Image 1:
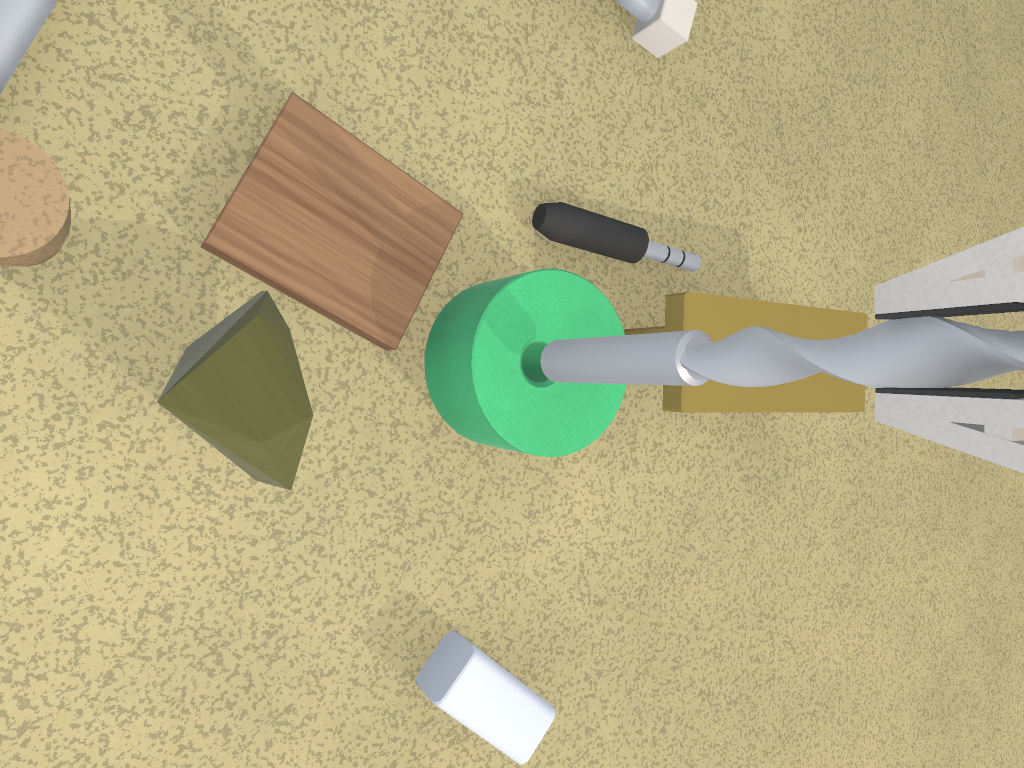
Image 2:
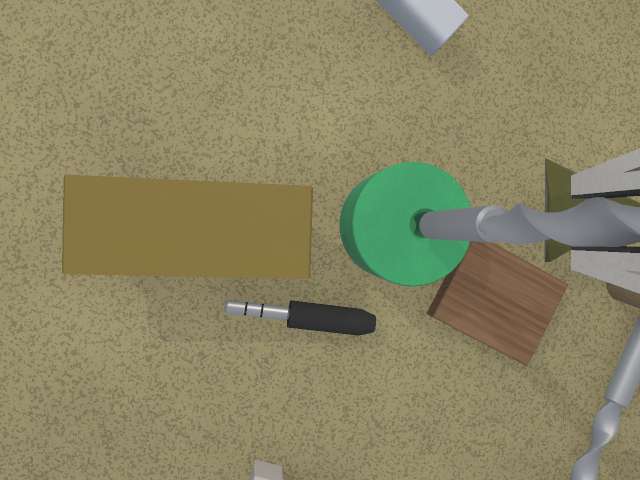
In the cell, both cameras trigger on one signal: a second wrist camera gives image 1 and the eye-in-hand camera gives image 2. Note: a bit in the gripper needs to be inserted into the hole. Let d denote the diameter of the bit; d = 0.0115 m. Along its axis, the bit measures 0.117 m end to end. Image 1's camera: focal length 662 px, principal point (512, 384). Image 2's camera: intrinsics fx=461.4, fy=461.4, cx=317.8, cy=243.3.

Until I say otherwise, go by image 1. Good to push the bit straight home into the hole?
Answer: Yes. It's lined up and straight, so slide it straight in.
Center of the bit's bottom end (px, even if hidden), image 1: (556, 361)
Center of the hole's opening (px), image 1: (541, 362)
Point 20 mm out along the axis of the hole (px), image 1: (583, 361)
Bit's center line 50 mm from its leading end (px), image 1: (690, 358)
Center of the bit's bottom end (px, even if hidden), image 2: (431, 225)
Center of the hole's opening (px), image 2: (425, 225)
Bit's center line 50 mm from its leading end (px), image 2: (491, 224)
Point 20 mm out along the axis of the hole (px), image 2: (443, 224)
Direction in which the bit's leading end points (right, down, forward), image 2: [-0.13, -0.03, 0.99]
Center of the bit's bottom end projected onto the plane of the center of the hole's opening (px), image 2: (425, 225)
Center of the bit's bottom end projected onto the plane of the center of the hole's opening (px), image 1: (541, 361)
